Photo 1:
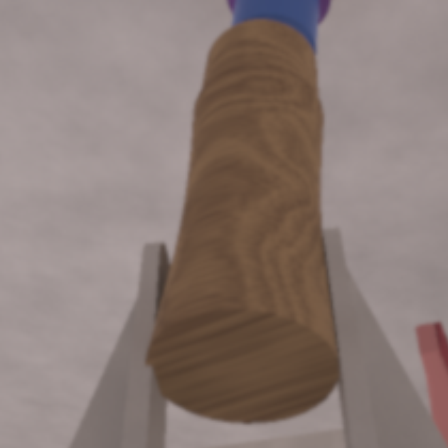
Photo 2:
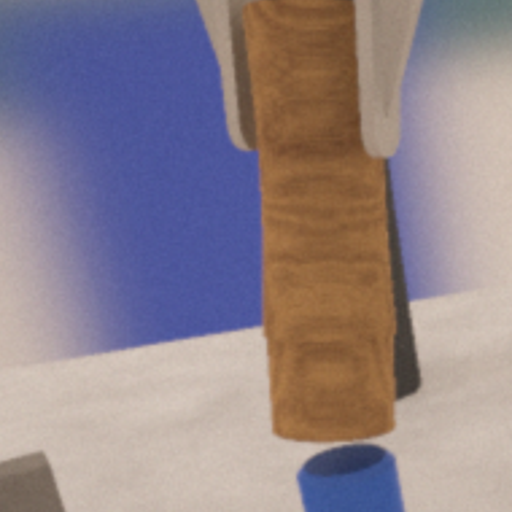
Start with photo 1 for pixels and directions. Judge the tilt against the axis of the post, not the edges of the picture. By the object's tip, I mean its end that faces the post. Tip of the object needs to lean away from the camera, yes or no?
No
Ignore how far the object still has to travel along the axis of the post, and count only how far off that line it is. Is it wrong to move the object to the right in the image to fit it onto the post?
No
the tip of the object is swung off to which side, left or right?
left
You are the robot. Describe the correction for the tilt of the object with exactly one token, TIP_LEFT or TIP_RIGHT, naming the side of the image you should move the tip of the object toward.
TIP_RIGHT
